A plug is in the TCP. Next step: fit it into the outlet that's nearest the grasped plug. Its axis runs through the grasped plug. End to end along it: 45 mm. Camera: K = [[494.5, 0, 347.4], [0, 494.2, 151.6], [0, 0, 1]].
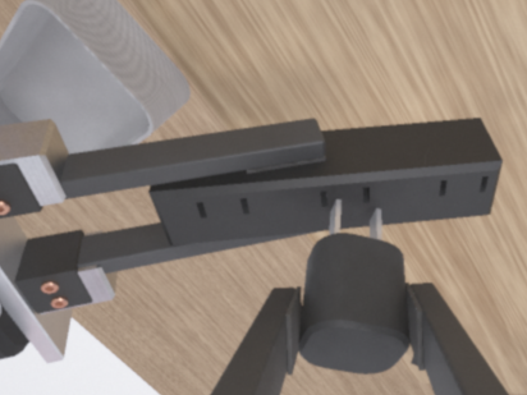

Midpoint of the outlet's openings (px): (345, 197)
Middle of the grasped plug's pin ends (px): (355, 209)
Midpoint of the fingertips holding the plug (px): (353, 309)
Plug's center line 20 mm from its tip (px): (354, 264)
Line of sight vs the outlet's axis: 45.6°
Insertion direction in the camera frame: [-0.10, -0.64, 0.76]
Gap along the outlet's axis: 0.0010 m
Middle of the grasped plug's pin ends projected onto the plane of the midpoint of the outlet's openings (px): (355, 207)
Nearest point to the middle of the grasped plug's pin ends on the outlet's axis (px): (345, 199)
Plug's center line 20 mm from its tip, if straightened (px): (364, 262)
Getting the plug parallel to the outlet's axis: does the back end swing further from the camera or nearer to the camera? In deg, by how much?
0.9° nearer
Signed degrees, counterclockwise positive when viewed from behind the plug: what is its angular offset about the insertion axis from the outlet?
-18.9
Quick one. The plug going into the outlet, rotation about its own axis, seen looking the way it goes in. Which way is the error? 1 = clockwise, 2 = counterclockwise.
1
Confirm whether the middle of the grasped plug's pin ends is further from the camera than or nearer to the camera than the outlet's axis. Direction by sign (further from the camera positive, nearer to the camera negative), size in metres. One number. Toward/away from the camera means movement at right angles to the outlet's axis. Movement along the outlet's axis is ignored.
0.0051
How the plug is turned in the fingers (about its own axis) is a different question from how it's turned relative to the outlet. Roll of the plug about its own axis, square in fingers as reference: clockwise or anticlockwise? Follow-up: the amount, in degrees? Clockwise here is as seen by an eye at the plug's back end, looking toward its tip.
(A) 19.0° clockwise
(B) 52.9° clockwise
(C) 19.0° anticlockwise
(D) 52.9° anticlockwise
A
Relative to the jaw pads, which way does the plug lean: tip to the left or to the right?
Right
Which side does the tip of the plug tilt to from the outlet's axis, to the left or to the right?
Right
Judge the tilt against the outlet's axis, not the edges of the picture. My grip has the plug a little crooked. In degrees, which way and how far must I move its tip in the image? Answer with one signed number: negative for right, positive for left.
7.5°
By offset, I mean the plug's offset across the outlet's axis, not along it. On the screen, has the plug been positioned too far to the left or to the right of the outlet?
It has been positioned too far to the right.
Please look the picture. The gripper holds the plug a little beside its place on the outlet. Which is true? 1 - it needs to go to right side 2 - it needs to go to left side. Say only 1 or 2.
2
